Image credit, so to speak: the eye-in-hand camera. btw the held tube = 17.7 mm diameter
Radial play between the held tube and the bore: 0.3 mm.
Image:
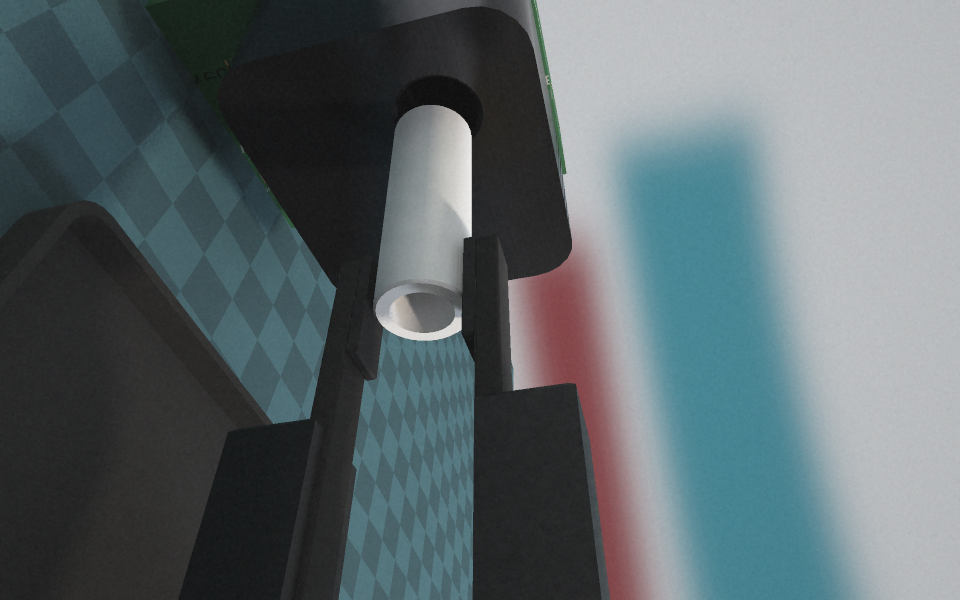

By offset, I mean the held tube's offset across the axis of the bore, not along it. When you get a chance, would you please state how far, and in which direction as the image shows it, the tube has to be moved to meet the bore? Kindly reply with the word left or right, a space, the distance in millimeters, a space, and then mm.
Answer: right 0.8 mm
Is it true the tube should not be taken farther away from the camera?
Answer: Yes
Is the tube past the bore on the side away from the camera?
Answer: Yes
